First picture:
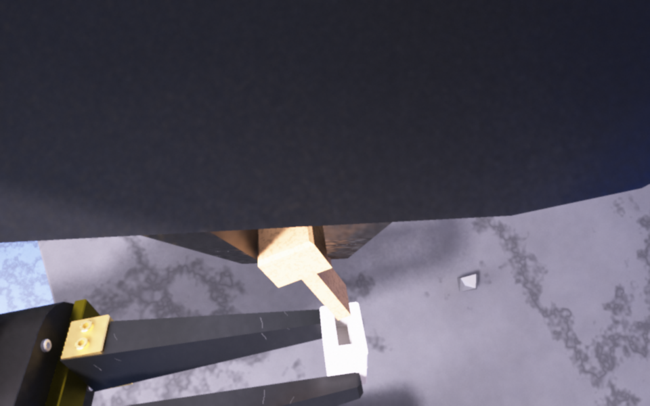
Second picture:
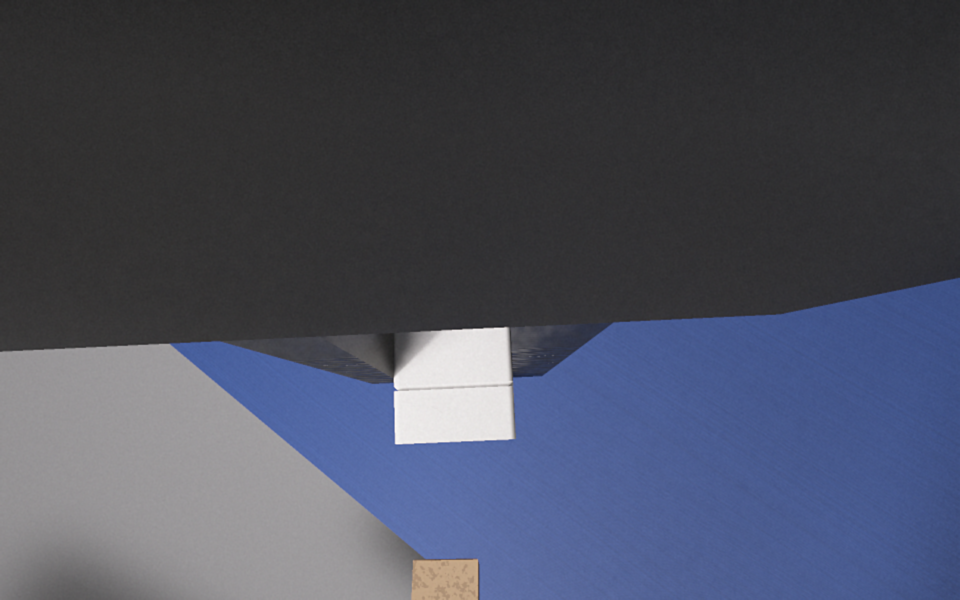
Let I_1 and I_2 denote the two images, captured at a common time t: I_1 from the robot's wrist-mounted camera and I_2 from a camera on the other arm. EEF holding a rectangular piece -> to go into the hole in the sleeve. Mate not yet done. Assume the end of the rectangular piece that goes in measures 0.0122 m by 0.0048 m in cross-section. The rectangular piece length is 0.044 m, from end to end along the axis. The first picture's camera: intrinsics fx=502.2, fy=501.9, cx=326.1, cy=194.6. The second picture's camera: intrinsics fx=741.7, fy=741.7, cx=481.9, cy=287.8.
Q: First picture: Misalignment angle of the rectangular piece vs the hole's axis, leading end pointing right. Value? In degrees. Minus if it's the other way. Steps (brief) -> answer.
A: Leading end at [342, 302]
30 mm back along its center line: [303, 256]
If it were straight, that would be at [340, 245]
The difference has a component of 36.8 px left
At about 3.35 px/mm, that's 36.8 / 3.35 = 11.0 mm
Its rear end leans asin(11.0 / 30) = 22° that way, so its leading end points right
=> 22
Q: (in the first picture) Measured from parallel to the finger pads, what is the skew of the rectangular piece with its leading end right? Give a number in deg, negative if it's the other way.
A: 22
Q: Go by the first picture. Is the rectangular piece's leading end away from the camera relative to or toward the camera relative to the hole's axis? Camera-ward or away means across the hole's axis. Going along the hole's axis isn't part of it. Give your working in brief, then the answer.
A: The first picture: leading end at [342, 302], hole at [342, 329]
The second picture: leading end at [446, 561], hole at [458, 440]
Let g be the gap along the axis, d the offset away from the first picture's camera, and s the offset to the right in the first picture
s ≈ 0.1 mm
In the first picture it looks 8.9 mm out along the axis: 0.51 g + 0.86 d = 8.9
In the second picture it looks 22.3 mm out along the axis: 1.0 g - 0.01 s = 22.3
Solving: g = 22.3 mm, d = -2.9 mm
=> Toward
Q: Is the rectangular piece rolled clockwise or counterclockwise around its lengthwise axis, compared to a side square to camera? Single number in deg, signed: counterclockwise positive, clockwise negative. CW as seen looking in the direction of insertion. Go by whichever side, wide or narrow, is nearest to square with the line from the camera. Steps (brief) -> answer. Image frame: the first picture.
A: Across its leading end, its midline runs from [335, 304] to [348, 300]
Square to the camera, that would run from [336, 307] to [347, 298]
So it's rolled about 25° clockwise
=> -25
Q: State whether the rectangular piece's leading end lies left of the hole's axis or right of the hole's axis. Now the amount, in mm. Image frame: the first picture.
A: 0.1 mm right
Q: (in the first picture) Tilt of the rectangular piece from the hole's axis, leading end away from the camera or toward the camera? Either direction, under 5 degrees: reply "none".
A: none
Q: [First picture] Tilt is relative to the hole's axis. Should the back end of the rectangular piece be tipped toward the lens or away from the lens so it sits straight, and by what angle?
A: Away from the lens, 4°
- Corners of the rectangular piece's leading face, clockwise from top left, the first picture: [333, 290], [346, 285], [351, 316], [338, 320]
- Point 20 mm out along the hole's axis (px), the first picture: [341, 299]
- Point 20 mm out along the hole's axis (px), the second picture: [462, 547]
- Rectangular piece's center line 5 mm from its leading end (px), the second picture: [446, 589]
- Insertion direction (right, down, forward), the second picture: [-0.04, -0.98, 0.19]
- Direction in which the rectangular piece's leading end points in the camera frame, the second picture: [0.00, -0.84, 0.54]
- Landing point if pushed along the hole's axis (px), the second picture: [443, 441]
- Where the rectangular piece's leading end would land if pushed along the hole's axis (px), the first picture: [343, 336]
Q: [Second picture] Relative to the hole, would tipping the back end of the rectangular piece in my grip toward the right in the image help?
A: Yes
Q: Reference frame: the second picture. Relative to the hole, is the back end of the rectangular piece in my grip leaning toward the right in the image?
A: No
